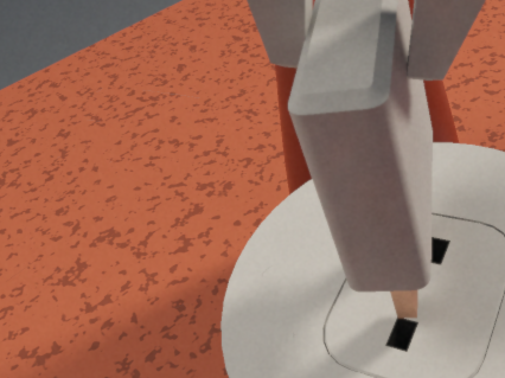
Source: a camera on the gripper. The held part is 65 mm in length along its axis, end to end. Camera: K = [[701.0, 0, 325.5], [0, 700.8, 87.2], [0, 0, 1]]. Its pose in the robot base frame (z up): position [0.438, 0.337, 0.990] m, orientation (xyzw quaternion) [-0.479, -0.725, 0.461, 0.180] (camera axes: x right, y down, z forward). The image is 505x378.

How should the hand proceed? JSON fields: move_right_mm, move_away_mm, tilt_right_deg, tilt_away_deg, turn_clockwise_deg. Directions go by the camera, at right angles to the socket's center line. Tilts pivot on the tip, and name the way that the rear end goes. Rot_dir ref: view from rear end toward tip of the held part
{"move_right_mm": 0.6, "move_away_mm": -5.4, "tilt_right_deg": 0, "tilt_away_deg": 0, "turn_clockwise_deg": 18}
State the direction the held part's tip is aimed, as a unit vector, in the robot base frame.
[-0.11, 0.00, -0.99]
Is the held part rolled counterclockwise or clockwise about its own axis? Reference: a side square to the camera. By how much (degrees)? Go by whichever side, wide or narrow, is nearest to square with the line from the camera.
13 deg clockwise
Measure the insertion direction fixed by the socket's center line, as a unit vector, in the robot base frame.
[-0.11, 0.00, -0.99]
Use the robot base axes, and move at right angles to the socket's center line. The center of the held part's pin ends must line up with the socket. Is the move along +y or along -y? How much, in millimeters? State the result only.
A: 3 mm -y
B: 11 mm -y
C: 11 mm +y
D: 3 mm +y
D
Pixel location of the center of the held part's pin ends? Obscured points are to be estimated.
[410, 263]
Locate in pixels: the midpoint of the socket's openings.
[419, 290]
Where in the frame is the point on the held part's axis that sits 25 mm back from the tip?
[390, 183]
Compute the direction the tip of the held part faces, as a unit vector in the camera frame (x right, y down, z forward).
[0.23, 0.78, 0.59]
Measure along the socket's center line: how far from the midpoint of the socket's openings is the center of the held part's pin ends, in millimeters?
3 mm
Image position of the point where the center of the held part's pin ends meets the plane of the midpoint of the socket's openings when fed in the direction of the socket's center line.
[412, 271]
